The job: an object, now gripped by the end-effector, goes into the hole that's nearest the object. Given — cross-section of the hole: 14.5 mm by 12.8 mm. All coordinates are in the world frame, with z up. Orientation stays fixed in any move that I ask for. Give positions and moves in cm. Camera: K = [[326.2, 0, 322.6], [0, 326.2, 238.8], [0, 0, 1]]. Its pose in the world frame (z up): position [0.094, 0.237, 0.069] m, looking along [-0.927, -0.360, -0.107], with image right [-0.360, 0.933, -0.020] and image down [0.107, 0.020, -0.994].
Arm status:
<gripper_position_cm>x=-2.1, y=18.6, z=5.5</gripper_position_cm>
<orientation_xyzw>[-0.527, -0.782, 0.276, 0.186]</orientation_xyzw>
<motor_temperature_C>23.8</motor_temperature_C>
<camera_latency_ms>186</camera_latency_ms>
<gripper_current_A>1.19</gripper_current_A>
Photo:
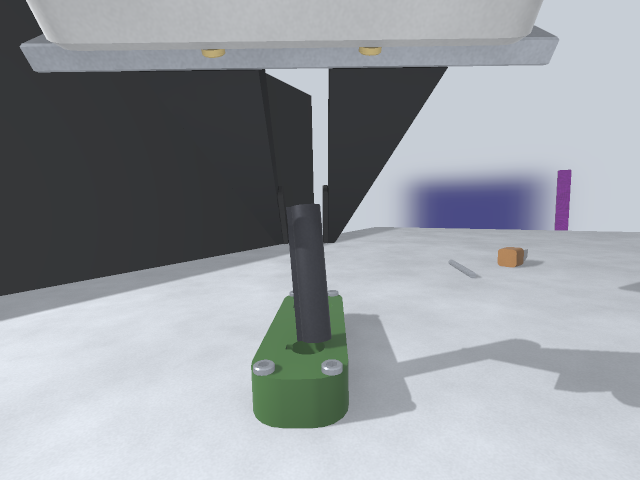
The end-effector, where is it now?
x=-2.1, y=18.6, z=5.5

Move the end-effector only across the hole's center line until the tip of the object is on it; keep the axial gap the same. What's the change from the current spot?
x=0.4, y=-0.2, z=0.0
